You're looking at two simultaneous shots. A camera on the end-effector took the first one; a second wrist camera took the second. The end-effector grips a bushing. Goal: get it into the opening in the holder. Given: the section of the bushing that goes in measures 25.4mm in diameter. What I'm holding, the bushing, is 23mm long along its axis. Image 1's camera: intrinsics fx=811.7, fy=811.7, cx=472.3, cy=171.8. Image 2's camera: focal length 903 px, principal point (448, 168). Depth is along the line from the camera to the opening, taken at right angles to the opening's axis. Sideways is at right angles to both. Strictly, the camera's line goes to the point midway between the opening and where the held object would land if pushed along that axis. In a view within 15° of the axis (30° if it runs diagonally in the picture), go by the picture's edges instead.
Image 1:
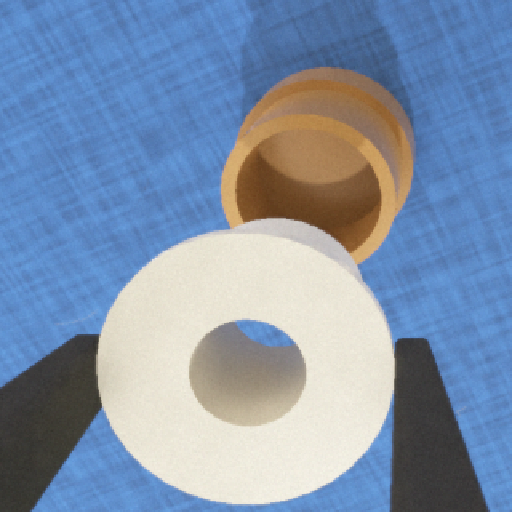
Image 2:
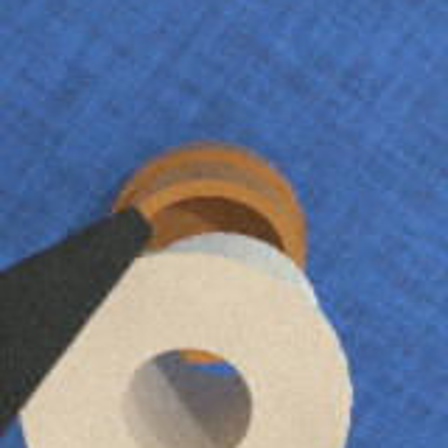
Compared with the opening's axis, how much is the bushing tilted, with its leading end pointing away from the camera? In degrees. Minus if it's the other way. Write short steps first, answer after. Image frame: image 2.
Leading end at (222, 326)
20 mm back along its center line: (192, 396)
If it were straight, that would be at (223, 392)
The difference has a component of 3.5 px away from the camera
At about 8.59 px/mm, that's 3.5 / 8.59 = 0.4 mm
Its tail end leans asin(0.4 / 20) = 1° that way, so its leading end points towards the camera
Final answer: -1
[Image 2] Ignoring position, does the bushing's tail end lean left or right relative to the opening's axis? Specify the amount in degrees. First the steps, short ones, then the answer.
Leading end at (222, 326)
20 mm back along its center line: (192, 396)
If it were straight, that would be at (223, 392)
The difference has a component of 30.6 px left
At about 9.5 px/mm, that's 30.6 / 9.5 = 3.2 mm
Its tail end leans asin(3.2 / 20) = 9° that way, so its leading end points right
Final answer: left, 9 deg
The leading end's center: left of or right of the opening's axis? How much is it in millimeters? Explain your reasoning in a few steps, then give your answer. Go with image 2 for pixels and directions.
Leading end at (222, 326), opening at (207, 273)
Gap along the axis ≈ 32.0 mm
Pushed straight in, it lands at (222, 256)
Its miss has a component of 14.0 px right
Scale that way ≈ 6.3 px/mm
Offset = 14.0 / 6.3 = 2.2 mm
Final answer: right, 2.2 mm
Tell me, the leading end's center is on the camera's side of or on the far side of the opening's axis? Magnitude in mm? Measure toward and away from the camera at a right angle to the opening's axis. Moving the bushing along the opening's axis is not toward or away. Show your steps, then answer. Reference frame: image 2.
Image 2: leading end at (222, 326), opening at (207, 273)
Image 1: leading end at (277, 303), opening at (308, 197)
Let g be the gap along the axis, d the offset away from image 2's camera, and s the offset to the right in image 2
s ≈ 2.2 mm
In image 2 it looks 6.9 mm out along the axis: 0.3 g + 0.95 d - 0.02 s = 6.9
In image 1 it looks 15.6 mm out along the axis: 0.42 g - 0.1 d + 0.9 s = 15.6
Solving: g = 31.8 mm, d = -2.7 mm
Final answer: camera's side, 2.7 mm
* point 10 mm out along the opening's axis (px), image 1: (297, 220)
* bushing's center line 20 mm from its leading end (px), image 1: (252, 363)
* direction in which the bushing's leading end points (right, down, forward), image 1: [-0.08, -0.21, 0.98]
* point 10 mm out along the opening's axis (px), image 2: (206, 293)
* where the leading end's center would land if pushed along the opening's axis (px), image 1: (315, 215)
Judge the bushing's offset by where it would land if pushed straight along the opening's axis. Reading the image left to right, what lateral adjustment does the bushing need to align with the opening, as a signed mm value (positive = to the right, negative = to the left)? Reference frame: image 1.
-2.5 mm
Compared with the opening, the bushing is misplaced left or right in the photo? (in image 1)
Right
